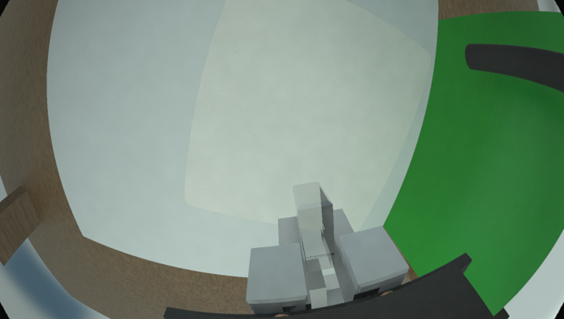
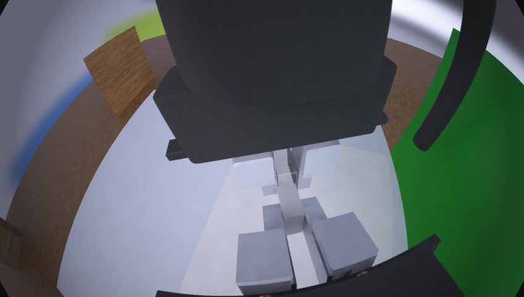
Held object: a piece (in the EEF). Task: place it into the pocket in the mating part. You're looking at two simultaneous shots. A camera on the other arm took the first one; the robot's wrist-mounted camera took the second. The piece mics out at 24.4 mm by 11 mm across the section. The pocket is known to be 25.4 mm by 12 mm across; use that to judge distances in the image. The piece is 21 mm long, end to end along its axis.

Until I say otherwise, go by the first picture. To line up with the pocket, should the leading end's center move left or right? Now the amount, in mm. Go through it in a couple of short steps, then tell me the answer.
Leading end at (312, 273), pocket at (315, 253)
Gap along the axis ≈ 10.2 mm
Pushed straight in, it lands at (311, 260)
Its miss has a component of 4.7 px left
Scale that way ≈ 1.87 px/mm
Offset = 4.7 / 1.87 = 2.5 mm
=> 2.5 mm right
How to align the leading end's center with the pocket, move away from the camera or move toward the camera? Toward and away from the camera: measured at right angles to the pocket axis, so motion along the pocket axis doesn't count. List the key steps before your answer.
The first picture: leading end at (312, 273), pocket at (315, 253)
The second picture: leading end at (286, 196), pocket at (287, 187)
Let g be the gap along the axis, d the offset away from the first picture's camera, and s the offset to the right in the first picture
s ≈ -2.5 mm
In the first picture it looks 11.1 mm out along the axis: 0.77 g - 0.64 d - 0.01 s = 11.1
In the second picture it looks 5.2 mm out along the axis: 0.81 g + 0.59 d + 0.02 s = 5.2
Solving: g = 10.2 mm, d = -5.1 mm
=> away
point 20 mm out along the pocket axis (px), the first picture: (316, 277)
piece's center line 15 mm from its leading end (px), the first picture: (314, 289)
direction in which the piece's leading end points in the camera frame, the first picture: [-0.16, -0.96, -0.21]
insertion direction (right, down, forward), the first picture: [-0.14, -0.97, -0.20]
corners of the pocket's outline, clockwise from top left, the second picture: (277, 176), (296, 173), (295, 196), (279, 199)
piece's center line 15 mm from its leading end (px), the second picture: (291, 217)
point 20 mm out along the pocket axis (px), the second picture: (294, 212)
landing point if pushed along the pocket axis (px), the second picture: (283, 183)
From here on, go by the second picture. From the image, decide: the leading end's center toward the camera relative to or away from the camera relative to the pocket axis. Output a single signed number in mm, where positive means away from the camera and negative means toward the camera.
-5.1
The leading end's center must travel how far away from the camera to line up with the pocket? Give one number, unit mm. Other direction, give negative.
5.1
